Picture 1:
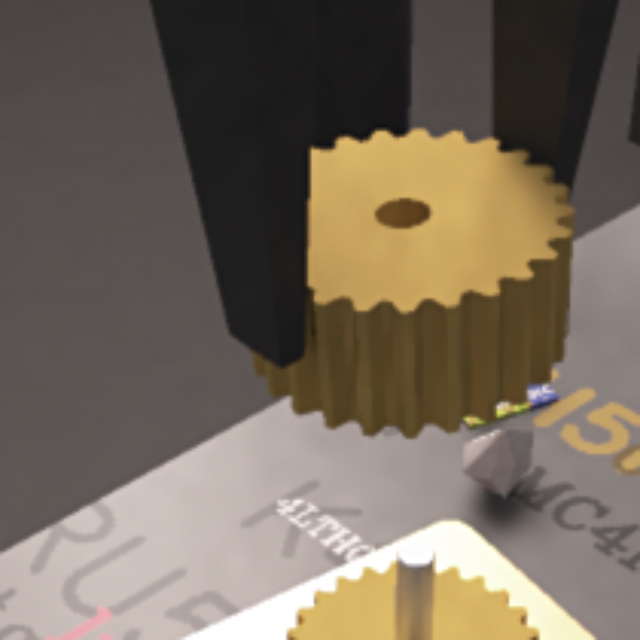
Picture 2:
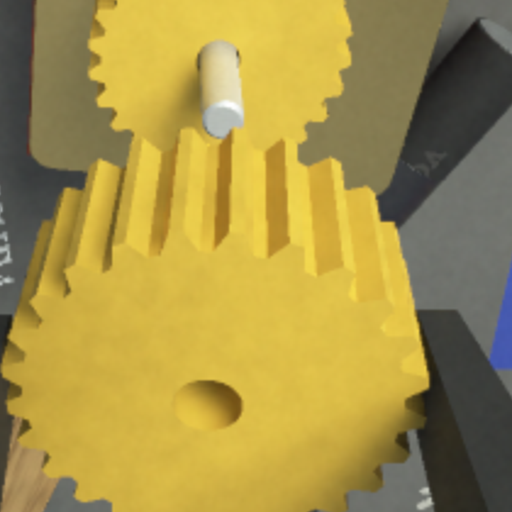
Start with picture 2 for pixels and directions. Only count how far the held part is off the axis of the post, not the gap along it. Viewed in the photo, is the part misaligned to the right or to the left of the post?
Left
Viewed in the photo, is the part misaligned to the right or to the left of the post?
Left
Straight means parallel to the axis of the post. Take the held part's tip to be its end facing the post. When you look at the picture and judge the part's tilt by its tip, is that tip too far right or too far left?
The tip is too far right.
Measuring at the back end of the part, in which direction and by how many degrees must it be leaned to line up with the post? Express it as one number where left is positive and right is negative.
-4°
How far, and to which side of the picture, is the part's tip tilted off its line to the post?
4° to the right
